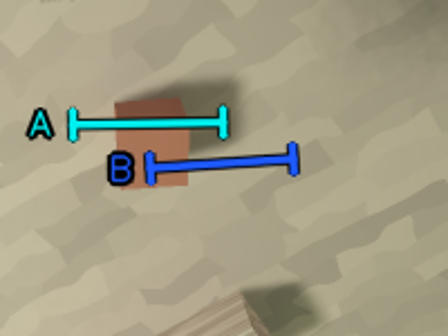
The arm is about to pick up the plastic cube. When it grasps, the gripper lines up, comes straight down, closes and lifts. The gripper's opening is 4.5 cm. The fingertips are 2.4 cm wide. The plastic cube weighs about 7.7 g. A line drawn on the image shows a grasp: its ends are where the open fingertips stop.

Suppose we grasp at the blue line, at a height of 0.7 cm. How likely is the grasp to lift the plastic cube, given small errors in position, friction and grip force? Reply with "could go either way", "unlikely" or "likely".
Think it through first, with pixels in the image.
Open fingertips: (150, 168) and (293, 158)
Way in: a finger hits the plastic cube at (152, 150).
Answer: unlikely
